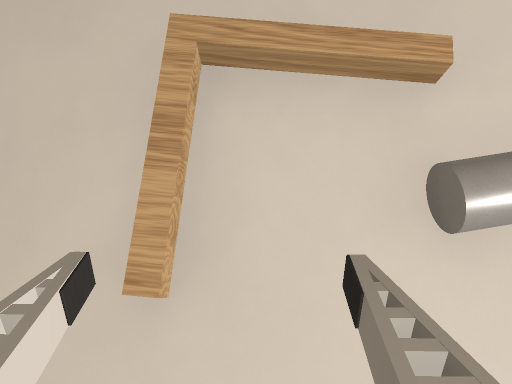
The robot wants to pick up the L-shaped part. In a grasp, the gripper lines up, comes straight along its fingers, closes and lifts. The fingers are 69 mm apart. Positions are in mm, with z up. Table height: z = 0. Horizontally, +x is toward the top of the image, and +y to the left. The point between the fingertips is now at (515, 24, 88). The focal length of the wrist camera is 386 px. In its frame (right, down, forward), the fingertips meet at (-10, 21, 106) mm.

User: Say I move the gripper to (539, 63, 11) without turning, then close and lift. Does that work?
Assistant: Yes.

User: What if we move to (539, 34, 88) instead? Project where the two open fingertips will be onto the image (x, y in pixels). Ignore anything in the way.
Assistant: (66, 186) and (305, 188)

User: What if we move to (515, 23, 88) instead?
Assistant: (97, 268) and (348, 270)

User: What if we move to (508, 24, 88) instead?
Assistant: (90, 294) and (345, 297)

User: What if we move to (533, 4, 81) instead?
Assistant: (176, 211) and (402, 213)

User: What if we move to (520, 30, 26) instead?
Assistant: (138, 265) and (297, 266)

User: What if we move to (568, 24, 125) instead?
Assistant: (50, 11) and (367, 15)
